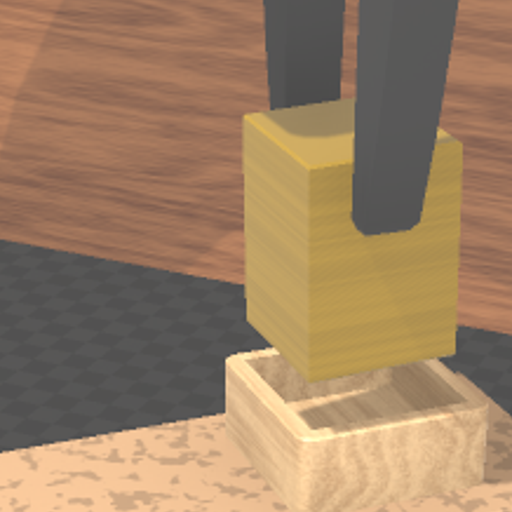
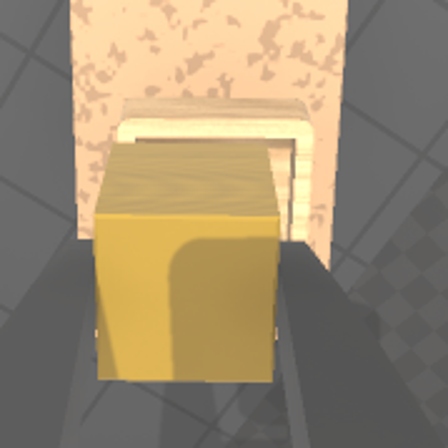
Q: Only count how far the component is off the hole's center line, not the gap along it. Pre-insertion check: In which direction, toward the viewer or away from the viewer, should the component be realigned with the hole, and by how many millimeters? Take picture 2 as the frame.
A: Away from the viewer, 3.6 mm
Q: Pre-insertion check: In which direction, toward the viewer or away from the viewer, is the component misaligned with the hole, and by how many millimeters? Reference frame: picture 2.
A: Toward the viewer, 3.6 mm
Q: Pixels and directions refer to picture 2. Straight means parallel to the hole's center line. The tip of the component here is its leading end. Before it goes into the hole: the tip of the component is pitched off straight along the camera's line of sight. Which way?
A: Away from the lens
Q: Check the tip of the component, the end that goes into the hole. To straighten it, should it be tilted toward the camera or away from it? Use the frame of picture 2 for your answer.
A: Toward the camera
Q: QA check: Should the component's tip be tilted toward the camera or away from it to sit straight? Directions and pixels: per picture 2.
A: The tip should be tilted 2° toward the camera.
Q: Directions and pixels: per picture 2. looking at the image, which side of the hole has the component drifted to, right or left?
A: left
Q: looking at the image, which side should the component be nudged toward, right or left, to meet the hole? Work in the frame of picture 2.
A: right
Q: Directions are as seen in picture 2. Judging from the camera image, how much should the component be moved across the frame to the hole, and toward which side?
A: 4.4 mm toward the right
